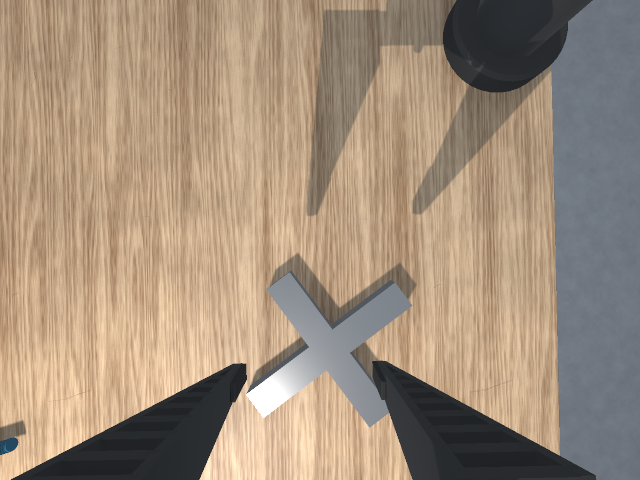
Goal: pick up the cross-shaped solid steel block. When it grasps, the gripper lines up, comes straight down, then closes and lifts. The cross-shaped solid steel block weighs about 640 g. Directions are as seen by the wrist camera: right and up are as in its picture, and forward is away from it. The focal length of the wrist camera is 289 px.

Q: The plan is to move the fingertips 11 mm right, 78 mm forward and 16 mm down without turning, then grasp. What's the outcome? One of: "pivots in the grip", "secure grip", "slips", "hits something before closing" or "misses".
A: secure grip

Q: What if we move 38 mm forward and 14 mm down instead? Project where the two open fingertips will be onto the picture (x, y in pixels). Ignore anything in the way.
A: [261, 366] and [361, 364]

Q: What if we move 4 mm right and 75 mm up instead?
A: [253, 228] and [378, 226]

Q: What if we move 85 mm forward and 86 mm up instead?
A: [273, 219] and [353, 218]

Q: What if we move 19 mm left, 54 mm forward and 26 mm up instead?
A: [239, 301] and [331, 299]

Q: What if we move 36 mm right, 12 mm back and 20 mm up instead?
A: [313, 341] and [449, 338]

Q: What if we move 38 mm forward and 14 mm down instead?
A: [261, 366] and [361, 364]

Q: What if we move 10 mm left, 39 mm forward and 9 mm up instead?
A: [246, 331] and [346, 329]

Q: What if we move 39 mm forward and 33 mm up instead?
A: [261, 294] and [361, 292]
